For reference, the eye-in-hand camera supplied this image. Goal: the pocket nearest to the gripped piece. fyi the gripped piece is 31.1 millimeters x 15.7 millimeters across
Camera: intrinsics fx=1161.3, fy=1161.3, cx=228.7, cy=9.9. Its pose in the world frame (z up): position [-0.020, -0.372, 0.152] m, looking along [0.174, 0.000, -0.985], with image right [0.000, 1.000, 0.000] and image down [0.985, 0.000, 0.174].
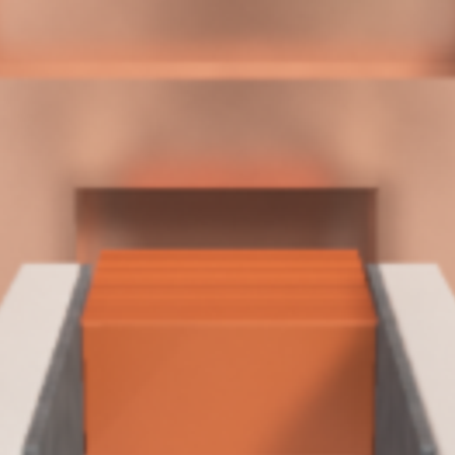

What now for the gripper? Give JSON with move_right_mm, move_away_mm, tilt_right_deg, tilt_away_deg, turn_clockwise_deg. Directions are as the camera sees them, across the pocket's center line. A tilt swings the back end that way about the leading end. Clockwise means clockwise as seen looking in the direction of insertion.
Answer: {"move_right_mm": -0.4, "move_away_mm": -2.0, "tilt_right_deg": 0, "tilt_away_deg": 0, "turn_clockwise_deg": 0}
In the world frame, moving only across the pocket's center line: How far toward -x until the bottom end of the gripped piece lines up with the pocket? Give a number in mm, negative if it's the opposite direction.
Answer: +2.0
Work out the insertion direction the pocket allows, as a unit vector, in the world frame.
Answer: [0.00, 0.00, -1.00]
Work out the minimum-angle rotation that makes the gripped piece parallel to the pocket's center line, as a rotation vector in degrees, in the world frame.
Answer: [0, 0, 0]
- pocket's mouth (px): [226, 272]
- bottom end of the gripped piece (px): [229, 310]
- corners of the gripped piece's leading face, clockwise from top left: [101, 249], [356, 249], [354, 369], [103, 369]
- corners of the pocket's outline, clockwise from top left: [74, 186], [377, 186], [373, 356], [78, 356]
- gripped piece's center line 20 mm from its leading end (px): [229, 390]
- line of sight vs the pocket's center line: 22.7°
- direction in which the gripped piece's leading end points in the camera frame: [0.00, -0.17, 0.98]
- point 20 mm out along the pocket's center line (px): [225, 343]
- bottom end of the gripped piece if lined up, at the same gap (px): [226, 294]
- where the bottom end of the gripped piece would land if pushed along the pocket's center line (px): [229, 287]
